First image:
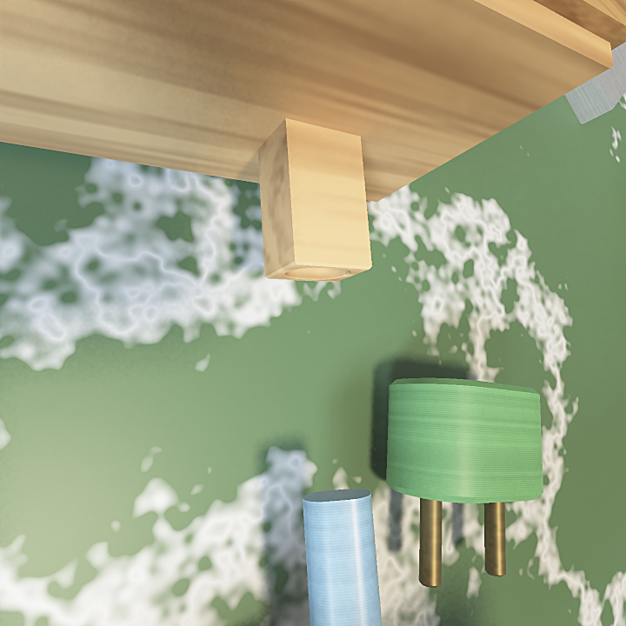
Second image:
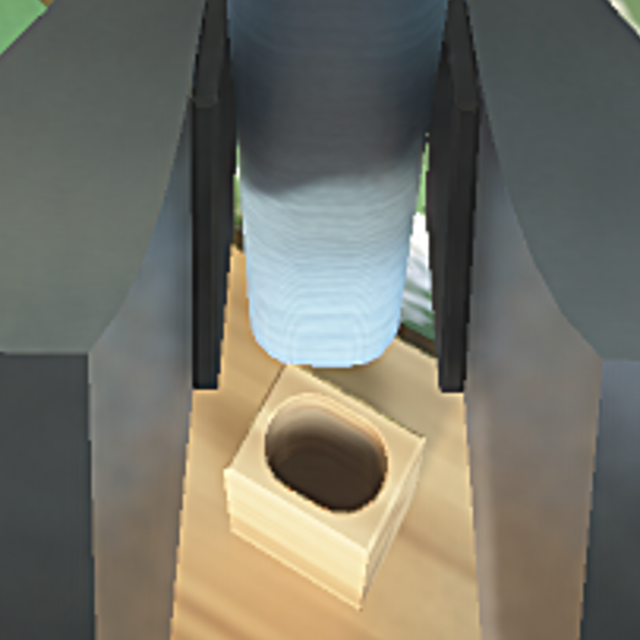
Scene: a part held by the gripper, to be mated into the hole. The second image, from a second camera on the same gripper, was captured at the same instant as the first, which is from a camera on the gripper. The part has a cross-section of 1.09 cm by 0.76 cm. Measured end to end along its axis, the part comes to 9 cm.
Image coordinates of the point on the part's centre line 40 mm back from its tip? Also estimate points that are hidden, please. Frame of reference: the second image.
(334, 76)
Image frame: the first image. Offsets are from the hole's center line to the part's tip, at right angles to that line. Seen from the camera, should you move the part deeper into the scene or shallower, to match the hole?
Shallower
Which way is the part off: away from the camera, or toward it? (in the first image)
away
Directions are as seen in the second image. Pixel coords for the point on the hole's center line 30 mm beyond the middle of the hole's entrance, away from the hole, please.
(330, 344)
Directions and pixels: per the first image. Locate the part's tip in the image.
(336, 495)
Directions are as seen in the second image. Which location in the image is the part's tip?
(324, 310)
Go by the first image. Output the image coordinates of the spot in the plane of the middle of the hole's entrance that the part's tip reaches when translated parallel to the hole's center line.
(320, 274)
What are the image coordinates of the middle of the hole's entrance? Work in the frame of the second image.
(325, 452)
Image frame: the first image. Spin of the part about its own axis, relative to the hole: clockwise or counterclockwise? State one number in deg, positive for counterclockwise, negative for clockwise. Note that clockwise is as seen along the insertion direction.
+28
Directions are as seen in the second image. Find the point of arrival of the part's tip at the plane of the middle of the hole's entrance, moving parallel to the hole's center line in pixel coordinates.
(320, 445)
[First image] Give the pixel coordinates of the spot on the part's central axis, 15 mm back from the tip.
(344, 597)
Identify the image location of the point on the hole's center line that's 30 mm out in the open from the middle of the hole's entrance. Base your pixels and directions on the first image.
(331, 458)
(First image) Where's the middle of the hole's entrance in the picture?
(317, 274)
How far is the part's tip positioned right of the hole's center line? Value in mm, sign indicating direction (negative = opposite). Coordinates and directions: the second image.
-0.5
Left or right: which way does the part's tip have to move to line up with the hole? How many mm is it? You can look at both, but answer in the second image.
Right, 0.5 mm
